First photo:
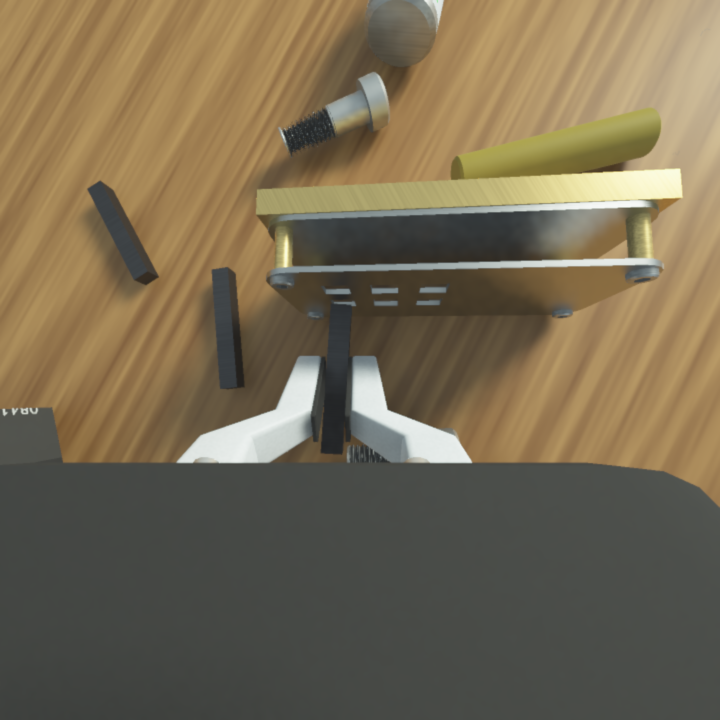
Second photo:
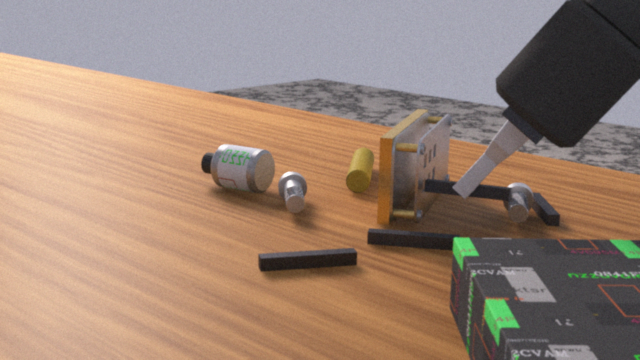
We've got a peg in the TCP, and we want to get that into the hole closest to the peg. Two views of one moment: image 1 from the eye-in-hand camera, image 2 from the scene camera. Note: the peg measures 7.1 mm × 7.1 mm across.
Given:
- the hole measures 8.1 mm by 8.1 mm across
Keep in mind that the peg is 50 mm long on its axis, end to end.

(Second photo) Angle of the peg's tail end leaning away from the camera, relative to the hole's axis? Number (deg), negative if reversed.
-2.5
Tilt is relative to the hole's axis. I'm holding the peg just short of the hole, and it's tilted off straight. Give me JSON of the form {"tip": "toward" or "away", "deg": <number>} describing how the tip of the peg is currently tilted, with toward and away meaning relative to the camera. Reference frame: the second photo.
{"tip": "away", "deg": 2.5}
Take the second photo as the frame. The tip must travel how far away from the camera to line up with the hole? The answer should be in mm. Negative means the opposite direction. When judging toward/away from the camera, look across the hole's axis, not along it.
0.6
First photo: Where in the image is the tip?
[341, 306]
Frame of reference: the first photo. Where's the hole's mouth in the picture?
[343, 302]
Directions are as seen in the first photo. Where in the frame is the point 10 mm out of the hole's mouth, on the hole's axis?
[342, 331]
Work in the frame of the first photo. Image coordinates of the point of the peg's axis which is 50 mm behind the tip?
[332, 451]
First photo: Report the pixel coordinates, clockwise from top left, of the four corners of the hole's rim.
[329, 299], [353, 299], [356, 305], [334, 306]
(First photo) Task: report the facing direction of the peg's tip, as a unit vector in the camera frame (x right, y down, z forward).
[0.06, -0.99, 0.10]
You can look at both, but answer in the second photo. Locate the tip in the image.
[426, 185]
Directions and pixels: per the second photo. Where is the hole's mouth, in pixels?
[424, 184]
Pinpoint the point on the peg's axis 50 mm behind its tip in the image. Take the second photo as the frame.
[509, 194]
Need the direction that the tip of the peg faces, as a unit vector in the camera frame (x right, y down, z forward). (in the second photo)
[-0.94, -0.10, 0.34]
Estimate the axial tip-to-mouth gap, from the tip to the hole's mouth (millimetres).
1.3 mm
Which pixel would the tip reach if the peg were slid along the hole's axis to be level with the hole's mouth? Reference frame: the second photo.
[423, 184]
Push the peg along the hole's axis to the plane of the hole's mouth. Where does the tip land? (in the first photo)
[341, 302]
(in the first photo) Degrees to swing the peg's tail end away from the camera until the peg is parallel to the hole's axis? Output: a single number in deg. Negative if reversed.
-0.3
